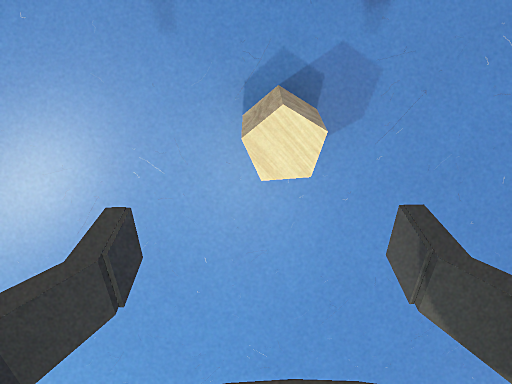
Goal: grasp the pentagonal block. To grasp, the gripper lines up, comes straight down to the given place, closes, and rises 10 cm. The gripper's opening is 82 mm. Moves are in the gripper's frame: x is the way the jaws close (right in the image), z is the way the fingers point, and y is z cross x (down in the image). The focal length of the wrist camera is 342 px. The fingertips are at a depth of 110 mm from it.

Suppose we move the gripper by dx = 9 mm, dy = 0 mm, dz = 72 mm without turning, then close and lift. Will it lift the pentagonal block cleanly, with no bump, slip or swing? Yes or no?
Yes
